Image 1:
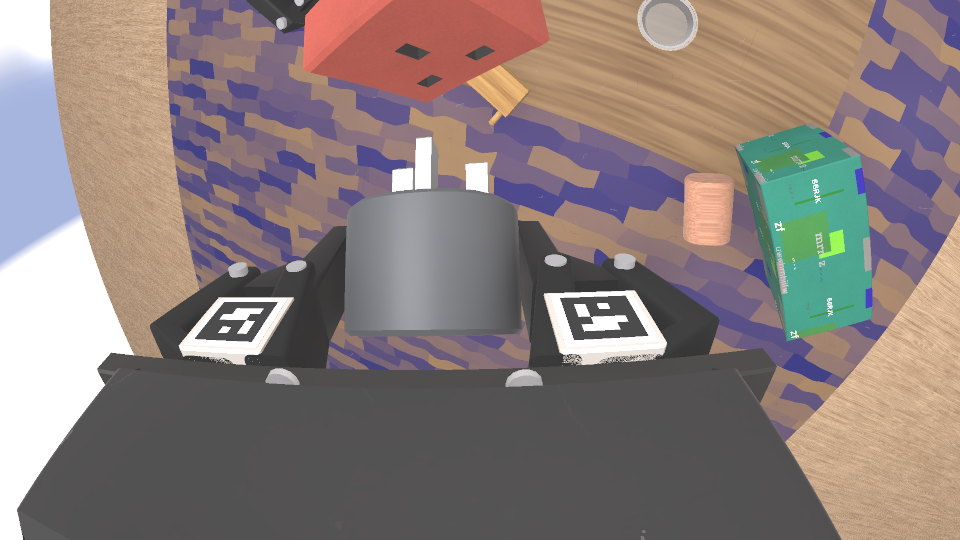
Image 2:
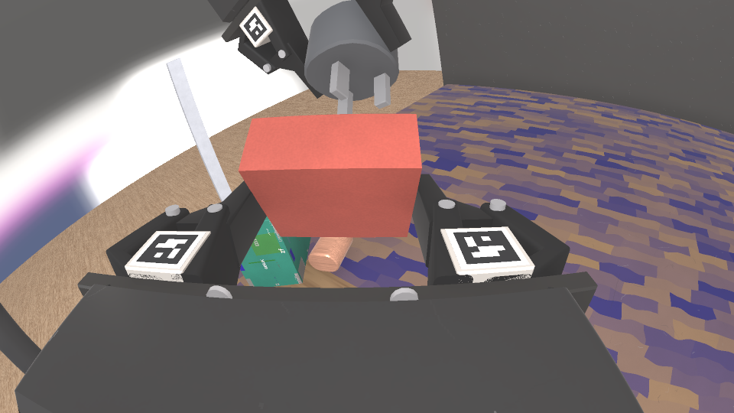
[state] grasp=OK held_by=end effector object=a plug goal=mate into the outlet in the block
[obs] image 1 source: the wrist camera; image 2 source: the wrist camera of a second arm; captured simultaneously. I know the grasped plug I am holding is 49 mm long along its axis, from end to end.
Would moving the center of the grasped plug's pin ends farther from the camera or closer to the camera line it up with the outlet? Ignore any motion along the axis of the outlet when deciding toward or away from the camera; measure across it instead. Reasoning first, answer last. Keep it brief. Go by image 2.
Image 2: tip at (349, 103), outlet at (343, 162)
Image 1: tip at (433, 154), outlet at (431, 58)
Let g be the gap along the axis, d the offset away from image 2's camera, and s the offset to the right in image 2
s ≈ 1.1 mm
In image 2 it looks 26.4 mm out along the axis: 0.82 g - 0.57 d = 26.4
In image 1 it looks 26.3 mm out along the axis: 0.86 g + 0.33 d + 0.39 s = 26.3
Solving: g = 30.8 mm, d = -2.0 mm
=> Farther
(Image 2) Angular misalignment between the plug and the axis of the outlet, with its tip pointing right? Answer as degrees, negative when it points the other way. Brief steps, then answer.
Tip at (349, 103)
30 mm back along its center line: (352, 56)
If it were straight, that would be at (352, 62)
The difference has a component of 0.9 px left
At about 2.01 px/mm, that's 0.9 / 2.01 = 0.4 mm
Its tail end leans asin(0.4 / 30) = 1° that way, so its tip points right
=> +1
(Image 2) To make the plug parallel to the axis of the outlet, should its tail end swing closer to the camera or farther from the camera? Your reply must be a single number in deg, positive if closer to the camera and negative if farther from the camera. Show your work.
Tip at (349, 103)
30 mm back along its center line: (352, 56)
If it were straight, that would be at (352, 62)
The difference has a component of 7.0 px closer to the camera
At about 1.55 px/mm, that's 7.0 / 1.55 = 4.5 mm
Its tail end leans asin(4.5 / 30) = 9° that way, so its tip points farther from the camera
=> -9
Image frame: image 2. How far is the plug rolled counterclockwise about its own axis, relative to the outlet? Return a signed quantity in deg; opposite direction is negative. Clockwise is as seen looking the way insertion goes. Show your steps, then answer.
Across its tip, its midline runs from (326, 114) to (376, 92)
Matched to the outlet, that would run from (318, 104) to (381, 103)
So it's rolled about 35° clockwise
=> -35
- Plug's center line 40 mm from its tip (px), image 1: (433, 299)
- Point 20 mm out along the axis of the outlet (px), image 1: (437, 118)
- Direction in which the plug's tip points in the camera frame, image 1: [-0.02, -0.99, 0.16]
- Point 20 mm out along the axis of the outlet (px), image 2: (345, 124)
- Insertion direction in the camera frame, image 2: [-0.01, 0.89, -0.46]
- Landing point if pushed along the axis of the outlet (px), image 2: (346, 159)
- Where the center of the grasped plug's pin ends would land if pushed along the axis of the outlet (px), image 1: (424, 59)
